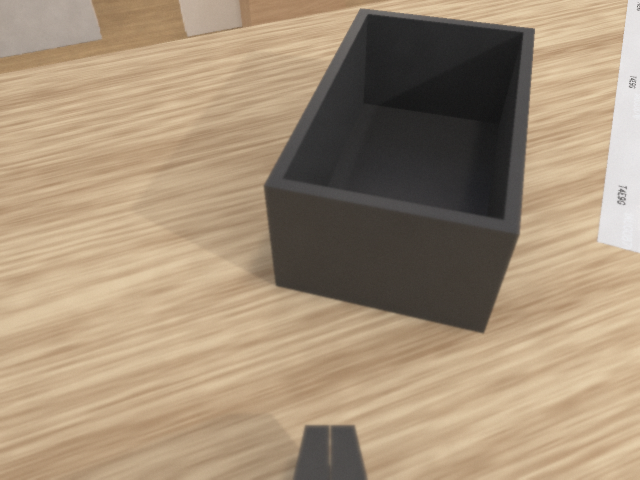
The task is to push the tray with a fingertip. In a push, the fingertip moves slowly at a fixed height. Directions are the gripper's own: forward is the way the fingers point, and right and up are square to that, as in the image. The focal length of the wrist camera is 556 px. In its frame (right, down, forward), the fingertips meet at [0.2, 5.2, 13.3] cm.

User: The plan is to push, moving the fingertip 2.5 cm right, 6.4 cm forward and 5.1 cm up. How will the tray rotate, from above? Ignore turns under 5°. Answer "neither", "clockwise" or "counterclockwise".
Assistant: neither

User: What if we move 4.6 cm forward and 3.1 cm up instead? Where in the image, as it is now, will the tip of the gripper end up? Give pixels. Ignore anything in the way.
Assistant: [328, 286]

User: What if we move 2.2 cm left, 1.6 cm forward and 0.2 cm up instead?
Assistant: [246, 418]

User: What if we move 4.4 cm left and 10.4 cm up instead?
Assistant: [120, 2]
